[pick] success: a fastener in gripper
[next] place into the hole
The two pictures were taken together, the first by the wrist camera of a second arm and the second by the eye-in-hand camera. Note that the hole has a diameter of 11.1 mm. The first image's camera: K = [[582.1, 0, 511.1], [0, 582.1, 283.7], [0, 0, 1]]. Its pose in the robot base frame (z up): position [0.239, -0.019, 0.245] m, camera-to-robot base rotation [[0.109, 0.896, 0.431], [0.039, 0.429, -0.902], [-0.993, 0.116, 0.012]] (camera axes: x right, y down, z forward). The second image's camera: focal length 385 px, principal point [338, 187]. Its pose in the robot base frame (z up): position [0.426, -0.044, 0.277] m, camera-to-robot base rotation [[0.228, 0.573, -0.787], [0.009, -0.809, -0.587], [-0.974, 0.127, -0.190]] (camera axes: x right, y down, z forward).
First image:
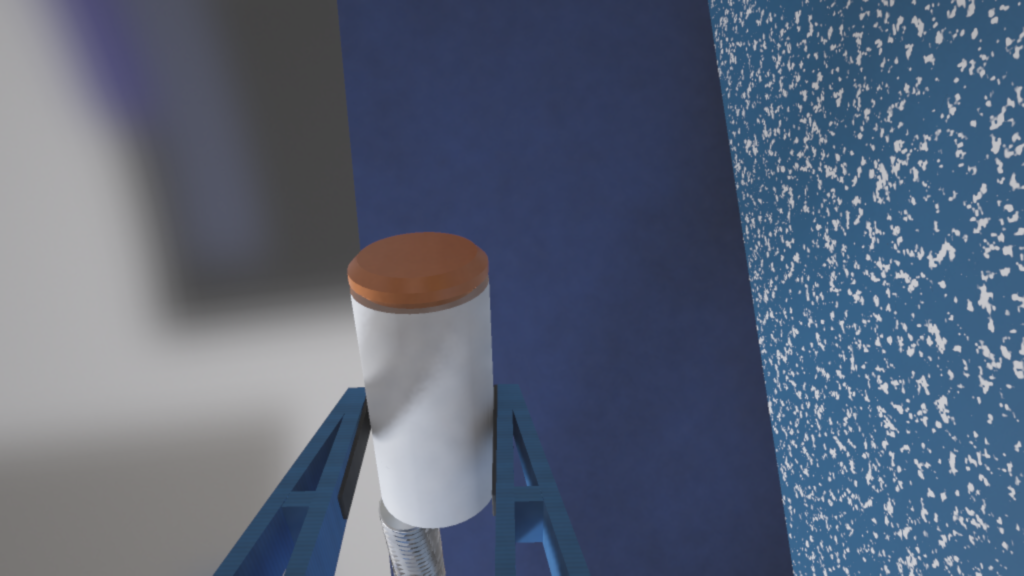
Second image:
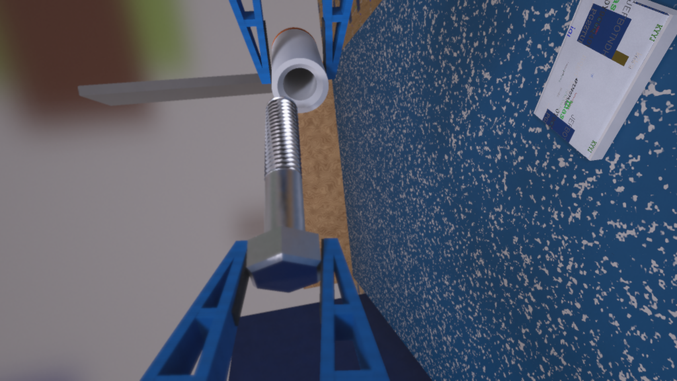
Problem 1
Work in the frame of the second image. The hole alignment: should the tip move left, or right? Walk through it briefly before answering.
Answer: Tip at [281, 108], hole at [300, 86]
Gap along the axis ≈ 8.1 mm
Pushed straight in, it lands at [281, 97]
Its miss has a component of 20.3 px left
Scale that way ≈ 3.09 px/mm
Offset = 20.3 / 3.09 = 6.6 mm
So: Right
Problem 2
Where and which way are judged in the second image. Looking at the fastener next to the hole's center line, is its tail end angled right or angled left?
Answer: Left
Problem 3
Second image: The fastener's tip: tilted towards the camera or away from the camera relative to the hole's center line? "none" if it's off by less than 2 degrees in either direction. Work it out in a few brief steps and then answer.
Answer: If it were straight, the fastener would be seen about 24° from end-on
It's seen about 39° from end-on
Its tail end leans 39 - 24 = 15° away from the camera, so its tip points towards the camera
So: Towards
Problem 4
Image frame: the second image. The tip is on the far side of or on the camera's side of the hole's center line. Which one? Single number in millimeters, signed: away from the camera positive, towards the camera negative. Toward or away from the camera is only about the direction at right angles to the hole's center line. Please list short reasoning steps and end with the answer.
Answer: The second image: tip at [281, 108], hole at [300, 86]
The first image: tip at [406, 504], hole at [439, 481]
Let g be the gap along the axis, d the offset away from the second image's camera, and s the offset to the right in the second image
s ≈ -6.6 mm
In the second image it looks 5.6 mm out along the axis: 0.36 g + 0.93 d + 0.07 s = 5.6
In the first image it looks 2.8 mm out along the axis: 0.72 g - 0.68 d + 0.12 s = 2.8
Solving: g = 8.2 mm, d = 3.4 mm
So: 3.4
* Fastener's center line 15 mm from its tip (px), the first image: [414, 545]
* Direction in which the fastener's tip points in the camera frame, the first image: [0.02, -0.76, -0.65]
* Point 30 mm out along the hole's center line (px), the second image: [307, 129]
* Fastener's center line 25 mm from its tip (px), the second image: [283, 168]
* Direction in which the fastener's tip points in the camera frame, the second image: [-0.11, -0.77, 0.62]
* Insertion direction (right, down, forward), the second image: [-0.14, -0.58, 0.80]
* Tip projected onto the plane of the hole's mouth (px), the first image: [402, 468]
